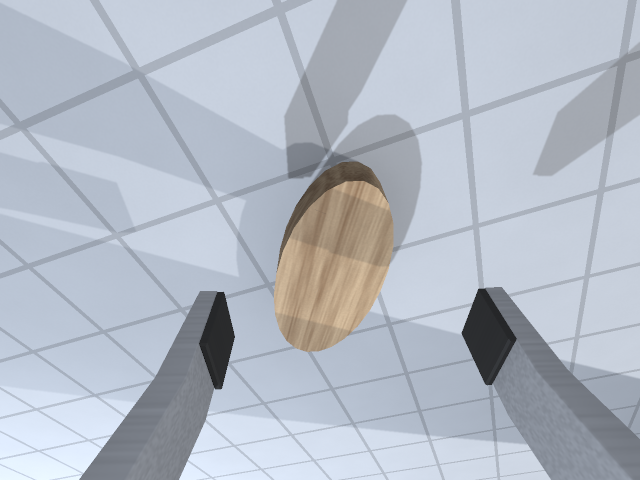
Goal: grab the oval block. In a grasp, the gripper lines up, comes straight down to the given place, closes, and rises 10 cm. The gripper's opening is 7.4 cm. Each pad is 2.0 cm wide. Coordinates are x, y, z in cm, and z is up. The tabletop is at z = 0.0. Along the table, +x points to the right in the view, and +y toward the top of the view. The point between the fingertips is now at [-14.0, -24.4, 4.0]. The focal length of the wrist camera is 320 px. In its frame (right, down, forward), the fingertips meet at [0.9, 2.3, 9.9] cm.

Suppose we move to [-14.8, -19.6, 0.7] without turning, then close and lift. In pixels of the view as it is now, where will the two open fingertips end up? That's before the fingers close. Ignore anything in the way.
[203, 124] and [443, 122]

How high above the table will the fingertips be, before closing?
0.7 cm

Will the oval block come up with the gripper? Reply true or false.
false
